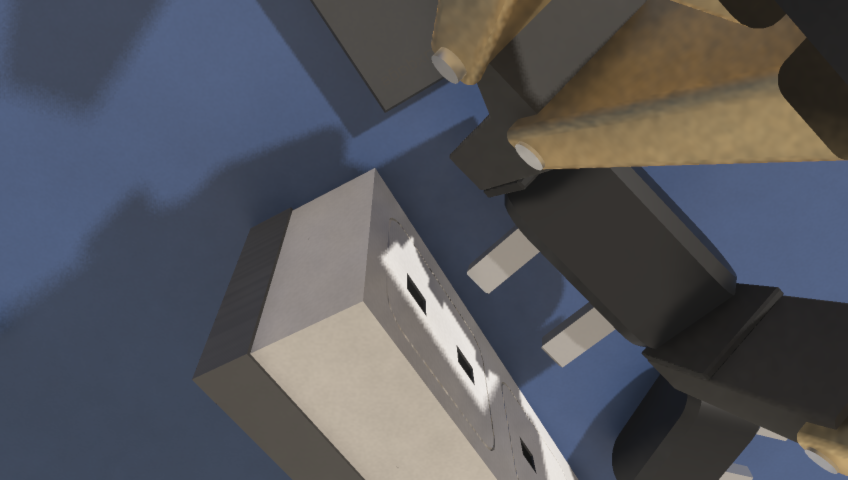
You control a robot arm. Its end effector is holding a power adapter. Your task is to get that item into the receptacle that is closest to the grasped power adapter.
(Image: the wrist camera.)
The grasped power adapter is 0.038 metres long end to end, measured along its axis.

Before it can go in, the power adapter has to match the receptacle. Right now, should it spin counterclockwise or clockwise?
counterclockwise
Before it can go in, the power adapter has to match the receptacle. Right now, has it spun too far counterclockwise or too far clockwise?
clockwise
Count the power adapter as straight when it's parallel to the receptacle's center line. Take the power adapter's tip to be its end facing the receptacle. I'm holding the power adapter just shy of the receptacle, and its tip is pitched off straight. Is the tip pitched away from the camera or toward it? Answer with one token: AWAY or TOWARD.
AWAY
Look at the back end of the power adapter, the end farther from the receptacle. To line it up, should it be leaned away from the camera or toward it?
Away
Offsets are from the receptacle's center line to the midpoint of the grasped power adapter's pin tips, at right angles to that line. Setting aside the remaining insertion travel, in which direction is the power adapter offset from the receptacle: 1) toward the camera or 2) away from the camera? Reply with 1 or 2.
2
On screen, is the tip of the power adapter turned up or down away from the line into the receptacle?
down
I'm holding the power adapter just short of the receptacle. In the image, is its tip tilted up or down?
Down
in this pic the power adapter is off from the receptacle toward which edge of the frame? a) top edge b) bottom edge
b
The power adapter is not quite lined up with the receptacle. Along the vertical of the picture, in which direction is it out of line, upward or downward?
Downward
